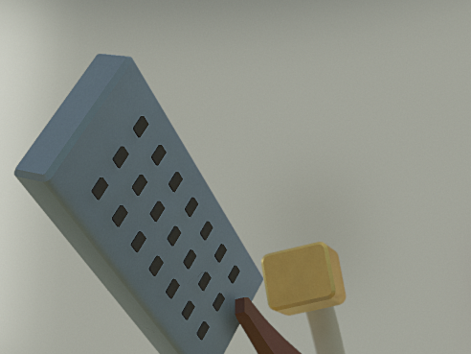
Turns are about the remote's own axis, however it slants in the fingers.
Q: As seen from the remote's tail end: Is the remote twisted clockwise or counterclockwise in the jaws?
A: counterclockwise

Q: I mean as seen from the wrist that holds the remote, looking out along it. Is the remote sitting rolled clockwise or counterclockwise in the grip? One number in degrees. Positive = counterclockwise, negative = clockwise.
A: 28.9

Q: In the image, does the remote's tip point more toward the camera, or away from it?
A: toward

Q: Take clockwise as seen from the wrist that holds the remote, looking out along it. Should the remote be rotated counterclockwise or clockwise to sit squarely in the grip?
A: clockwise
